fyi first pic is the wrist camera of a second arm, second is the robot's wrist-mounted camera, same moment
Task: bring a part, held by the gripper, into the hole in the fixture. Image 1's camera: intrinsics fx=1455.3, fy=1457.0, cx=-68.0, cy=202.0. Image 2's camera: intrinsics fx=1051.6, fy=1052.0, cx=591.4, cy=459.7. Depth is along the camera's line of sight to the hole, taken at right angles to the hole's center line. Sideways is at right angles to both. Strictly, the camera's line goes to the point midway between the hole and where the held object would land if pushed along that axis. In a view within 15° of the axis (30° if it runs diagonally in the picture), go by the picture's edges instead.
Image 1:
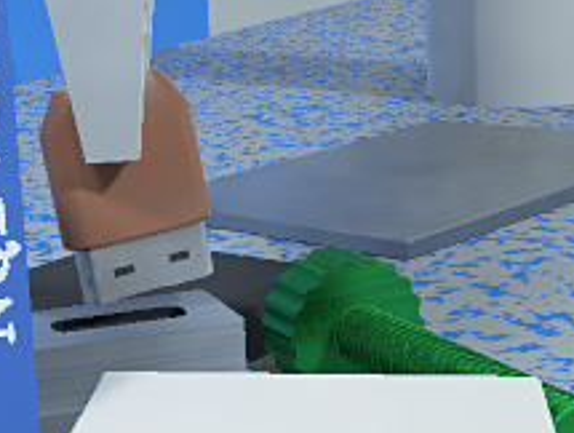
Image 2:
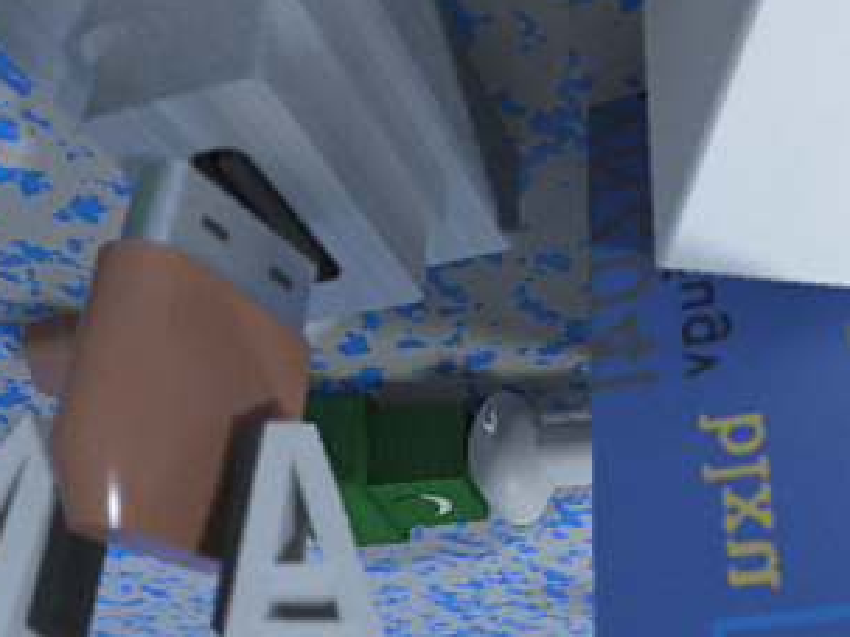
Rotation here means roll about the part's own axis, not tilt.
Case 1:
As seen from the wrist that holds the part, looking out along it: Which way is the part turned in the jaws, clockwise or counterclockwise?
Counterclockwise
